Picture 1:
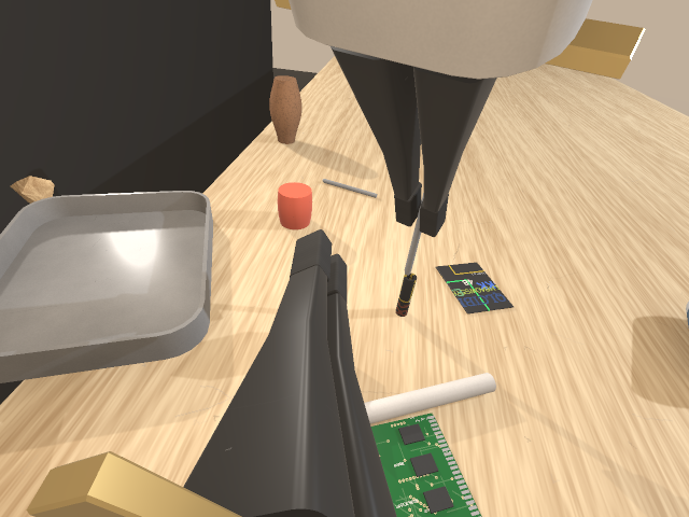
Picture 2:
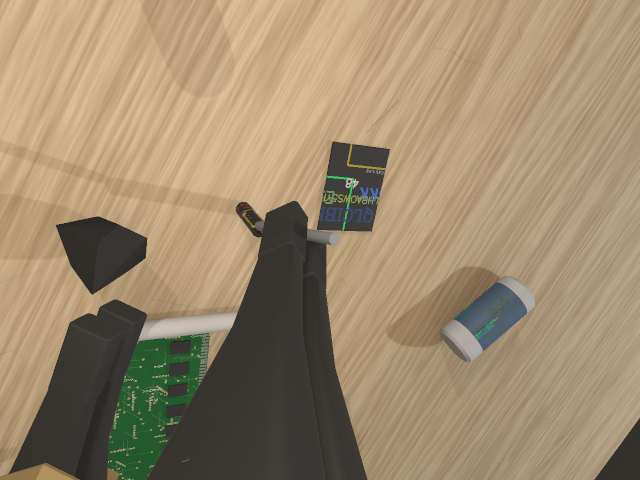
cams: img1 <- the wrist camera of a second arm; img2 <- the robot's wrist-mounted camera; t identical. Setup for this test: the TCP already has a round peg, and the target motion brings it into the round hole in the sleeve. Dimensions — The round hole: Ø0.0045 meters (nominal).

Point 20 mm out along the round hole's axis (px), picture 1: [417, 250]
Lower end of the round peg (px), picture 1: [406, 274]
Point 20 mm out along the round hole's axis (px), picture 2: [273, 245]
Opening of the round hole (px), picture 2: [259, 229]
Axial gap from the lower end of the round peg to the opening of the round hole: 1 mm
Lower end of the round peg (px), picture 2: [257, 225]

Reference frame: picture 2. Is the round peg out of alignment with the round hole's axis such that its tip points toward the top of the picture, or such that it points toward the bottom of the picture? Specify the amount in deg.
Down, 13 deg

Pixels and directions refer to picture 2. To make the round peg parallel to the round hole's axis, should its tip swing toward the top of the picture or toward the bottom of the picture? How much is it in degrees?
Up, 13 deg
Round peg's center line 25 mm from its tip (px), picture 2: [284, 230]
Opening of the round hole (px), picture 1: [410, 276]

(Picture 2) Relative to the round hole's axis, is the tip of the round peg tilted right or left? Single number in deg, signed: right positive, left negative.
-12

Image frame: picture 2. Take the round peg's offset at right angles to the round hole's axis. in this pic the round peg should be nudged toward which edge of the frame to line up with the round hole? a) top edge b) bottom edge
b

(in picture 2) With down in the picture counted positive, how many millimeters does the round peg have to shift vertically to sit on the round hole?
2 mm
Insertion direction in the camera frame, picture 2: [-0.40, -0.36, 0.84]
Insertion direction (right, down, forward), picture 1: [-0.08, 0.78, 0.62]
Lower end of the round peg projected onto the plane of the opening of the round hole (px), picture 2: [256, 225]
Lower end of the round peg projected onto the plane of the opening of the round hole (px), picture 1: [406, 275]
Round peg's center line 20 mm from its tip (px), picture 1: [414, 243]
